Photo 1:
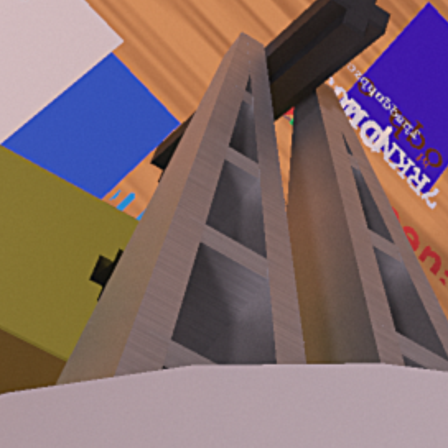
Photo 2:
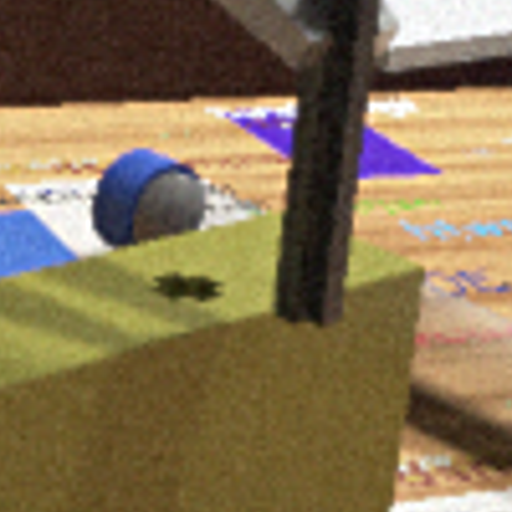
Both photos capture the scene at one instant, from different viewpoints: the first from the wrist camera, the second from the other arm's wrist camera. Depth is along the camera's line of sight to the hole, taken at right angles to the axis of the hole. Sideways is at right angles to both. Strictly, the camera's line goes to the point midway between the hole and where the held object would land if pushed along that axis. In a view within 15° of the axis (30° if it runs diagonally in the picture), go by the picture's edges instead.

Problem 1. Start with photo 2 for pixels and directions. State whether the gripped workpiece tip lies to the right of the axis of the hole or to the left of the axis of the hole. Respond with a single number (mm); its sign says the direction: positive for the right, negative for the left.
16.1
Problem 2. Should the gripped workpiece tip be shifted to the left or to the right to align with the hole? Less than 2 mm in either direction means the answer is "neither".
Left
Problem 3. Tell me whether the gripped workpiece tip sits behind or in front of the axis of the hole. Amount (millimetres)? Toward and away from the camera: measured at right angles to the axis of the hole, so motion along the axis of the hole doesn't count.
In front, 14.6 mm
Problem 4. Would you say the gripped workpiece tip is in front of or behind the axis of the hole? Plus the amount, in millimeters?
In front, 14.6 mm
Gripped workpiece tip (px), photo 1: (174, 168)
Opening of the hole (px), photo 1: (120, 280)
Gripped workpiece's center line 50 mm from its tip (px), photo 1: (324, 38)
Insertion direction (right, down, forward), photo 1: [-0.50, 0.41, 0.76]
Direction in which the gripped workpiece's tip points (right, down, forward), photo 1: [-0.50, 0.41, 0.76]
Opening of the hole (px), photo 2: (187, 287)
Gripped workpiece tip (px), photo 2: (306, 315)
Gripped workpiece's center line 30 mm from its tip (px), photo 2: (332, 93)
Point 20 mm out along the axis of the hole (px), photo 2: (201, 148)
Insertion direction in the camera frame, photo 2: [-0.08, 0.95, 0.30]
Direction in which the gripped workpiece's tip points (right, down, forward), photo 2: [-0.08, 0.95, 0.30]
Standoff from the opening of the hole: 3.7 mm
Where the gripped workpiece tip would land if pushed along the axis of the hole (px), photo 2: (303, 341)
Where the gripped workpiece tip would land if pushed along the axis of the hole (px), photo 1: (165, 175)
